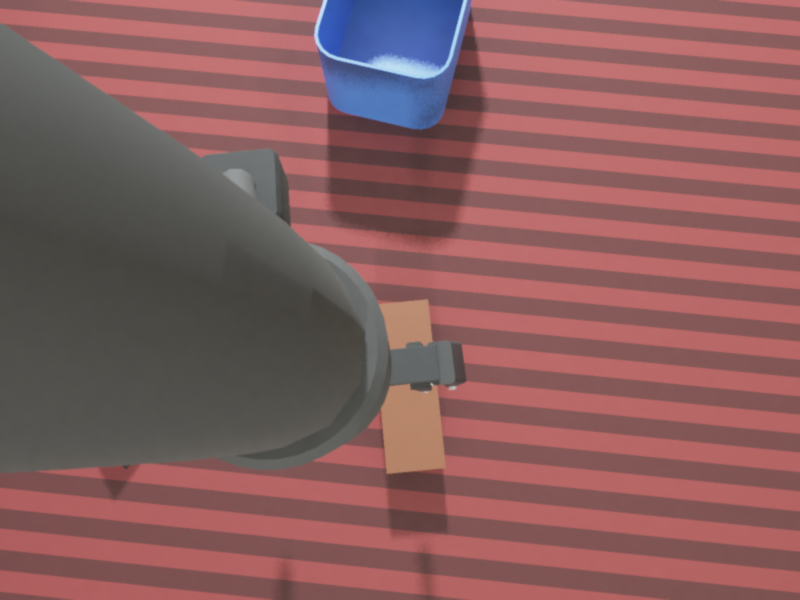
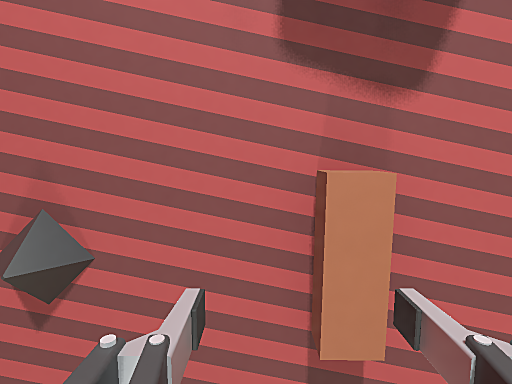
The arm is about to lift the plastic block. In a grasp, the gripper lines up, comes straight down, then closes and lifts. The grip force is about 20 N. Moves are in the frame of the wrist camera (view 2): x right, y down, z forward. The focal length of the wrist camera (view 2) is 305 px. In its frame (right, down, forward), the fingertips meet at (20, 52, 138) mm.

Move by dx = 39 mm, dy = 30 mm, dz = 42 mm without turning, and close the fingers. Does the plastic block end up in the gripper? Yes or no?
No

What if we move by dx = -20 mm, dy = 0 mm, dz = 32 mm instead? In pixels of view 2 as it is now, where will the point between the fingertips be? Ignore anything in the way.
(255, 284)
